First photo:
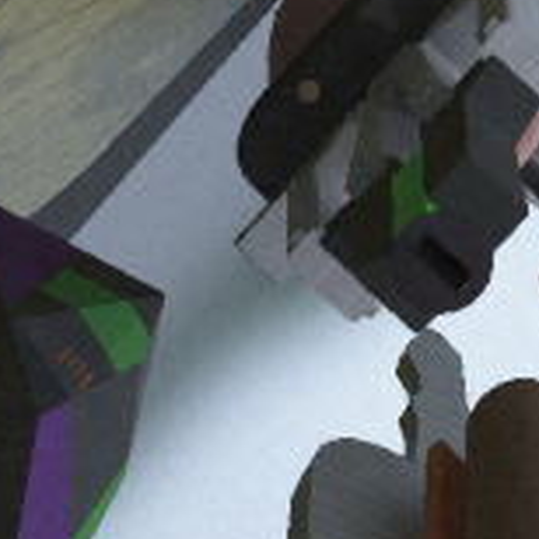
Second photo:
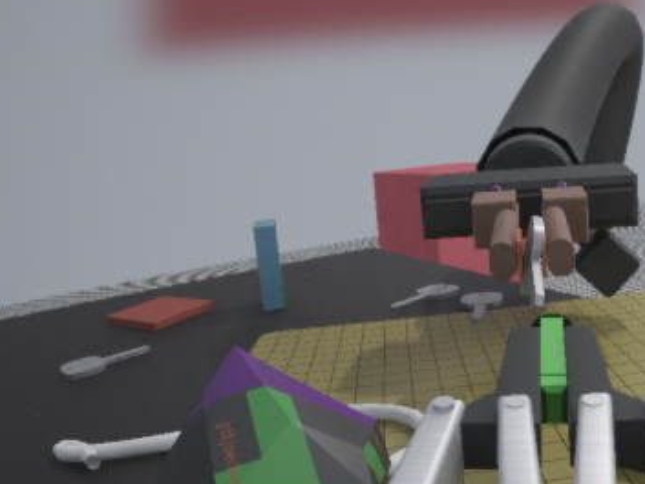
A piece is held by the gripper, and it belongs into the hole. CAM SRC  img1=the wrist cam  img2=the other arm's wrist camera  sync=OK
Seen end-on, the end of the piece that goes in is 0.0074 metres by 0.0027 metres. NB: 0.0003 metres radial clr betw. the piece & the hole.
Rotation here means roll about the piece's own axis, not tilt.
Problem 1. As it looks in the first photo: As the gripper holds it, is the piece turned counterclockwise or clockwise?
counterclockwise
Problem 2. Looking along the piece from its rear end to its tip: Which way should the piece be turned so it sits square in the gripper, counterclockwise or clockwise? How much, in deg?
clockwise, 14°
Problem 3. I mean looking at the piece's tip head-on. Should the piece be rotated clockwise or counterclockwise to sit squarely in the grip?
counterclockwise
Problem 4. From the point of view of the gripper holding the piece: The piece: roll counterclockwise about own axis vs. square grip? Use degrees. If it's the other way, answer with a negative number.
14
